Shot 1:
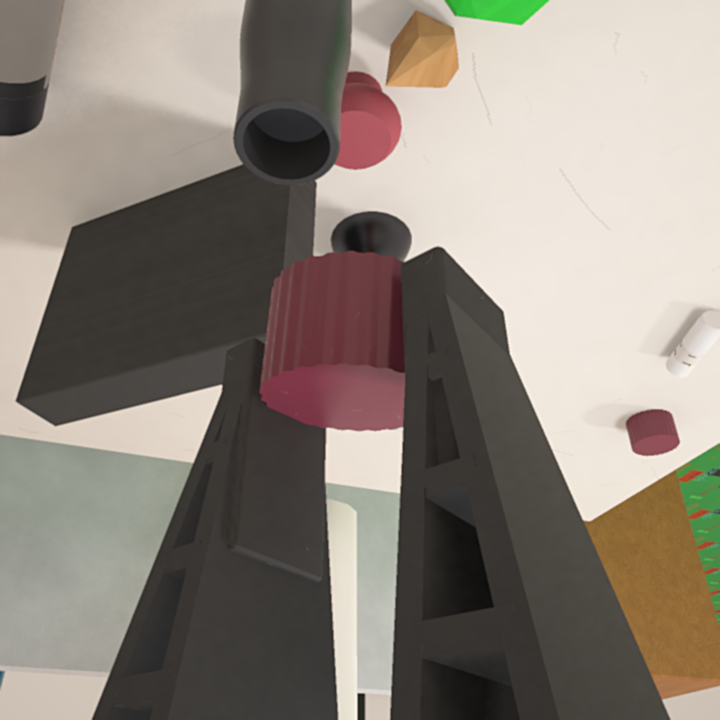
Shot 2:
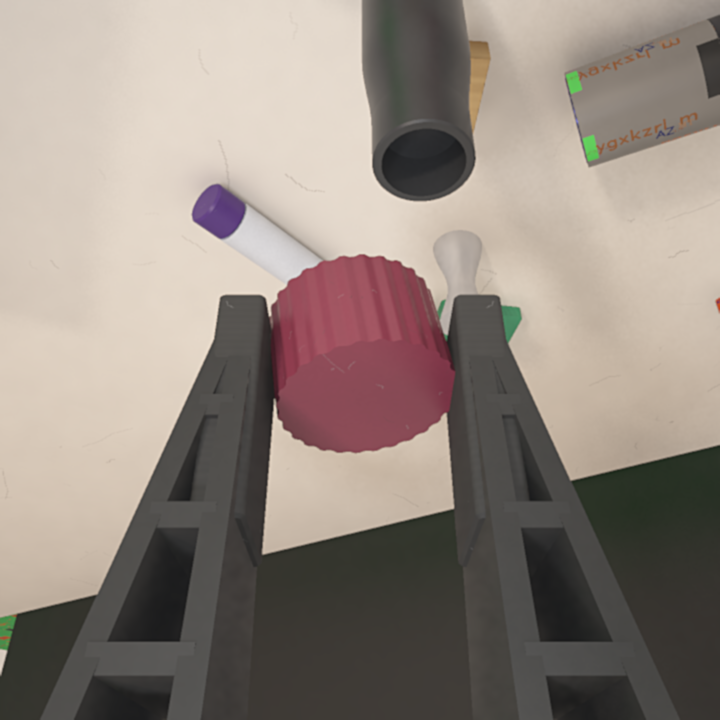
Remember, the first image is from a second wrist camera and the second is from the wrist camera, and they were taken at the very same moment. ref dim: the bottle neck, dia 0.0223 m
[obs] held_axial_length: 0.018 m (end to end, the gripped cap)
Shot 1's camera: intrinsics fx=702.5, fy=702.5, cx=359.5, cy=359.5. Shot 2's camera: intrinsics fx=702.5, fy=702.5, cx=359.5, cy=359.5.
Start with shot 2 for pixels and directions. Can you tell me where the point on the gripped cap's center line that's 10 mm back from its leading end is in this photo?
(360, 361)
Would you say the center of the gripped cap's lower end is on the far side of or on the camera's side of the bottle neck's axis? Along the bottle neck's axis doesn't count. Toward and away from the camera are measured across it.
Camera's side
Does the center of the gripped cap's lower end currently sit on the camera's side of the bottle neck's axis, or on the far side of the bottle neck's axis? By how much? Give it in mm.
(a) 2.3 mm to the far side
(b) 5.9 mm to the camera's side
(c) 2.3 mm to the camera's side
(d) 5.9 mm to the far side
b
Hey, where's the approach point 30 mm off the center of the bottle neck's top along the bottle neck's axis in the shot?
(431, 268)
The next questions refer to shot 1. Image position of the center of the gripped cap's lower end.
(358, 299)
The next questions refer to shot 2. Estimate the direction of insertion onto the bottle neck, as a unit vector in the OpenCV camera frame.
[0.00, -0.82, 0.57]
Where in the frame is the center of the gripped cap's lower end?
(351, 318)
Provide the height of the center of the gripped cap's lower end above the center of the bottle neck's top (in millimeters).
45.7
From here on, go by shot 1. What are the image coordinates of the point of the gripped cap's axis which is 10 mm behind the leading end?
(354, 353)
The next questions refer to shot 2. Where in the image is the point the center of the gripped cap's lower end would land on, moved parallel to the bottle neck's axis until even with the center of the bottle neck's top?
(353, 145)
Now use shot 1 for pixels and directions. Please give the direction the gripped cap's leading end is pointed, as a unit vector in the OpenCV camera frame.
[0.05, -0.91, 0.41]
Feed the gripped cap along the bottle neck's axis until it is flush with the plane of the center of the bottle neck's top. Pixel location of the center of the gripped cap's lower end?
(358, 124)
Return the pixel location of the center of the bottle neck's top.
(286, 145)
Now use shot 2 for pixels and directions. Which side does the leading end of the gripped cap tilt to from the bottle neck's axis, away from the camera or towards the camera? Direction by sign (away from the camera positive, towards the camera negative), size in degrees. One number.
6
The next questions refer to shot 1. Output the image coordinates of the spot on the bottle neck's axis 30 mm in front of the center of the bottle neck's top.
(277, 251)
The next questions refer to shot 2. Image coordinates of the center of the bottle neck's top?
(423, 164)
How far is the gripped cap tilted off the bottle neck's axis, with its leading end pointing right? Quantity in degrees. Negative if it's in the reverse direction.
-9
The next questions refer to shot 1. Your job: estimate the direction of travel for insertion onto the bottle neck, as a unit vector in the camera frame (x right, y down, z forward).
[0.00, -0.82, 0.57]
